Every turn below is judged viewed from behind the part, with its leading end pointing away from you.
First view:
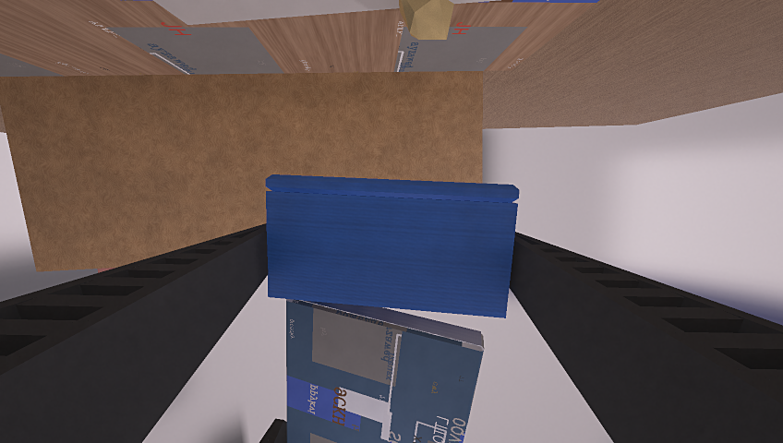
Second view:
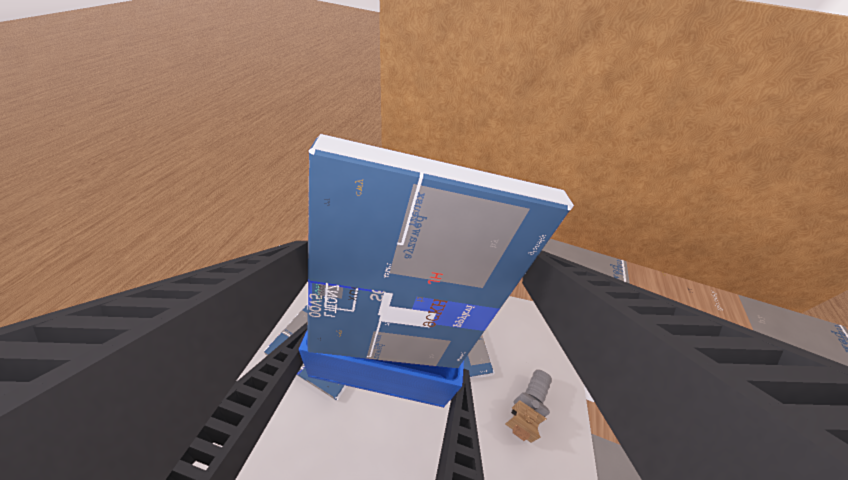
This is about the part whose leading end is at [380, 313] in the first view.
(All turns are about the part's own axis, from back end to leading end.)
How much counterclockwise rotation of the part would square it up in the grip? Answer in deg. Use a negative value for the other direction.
-2

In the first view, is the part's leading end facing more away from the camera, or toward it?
toward

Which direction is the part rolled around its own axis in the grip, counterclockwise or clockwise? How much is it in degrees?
2 degrees counterclockwise
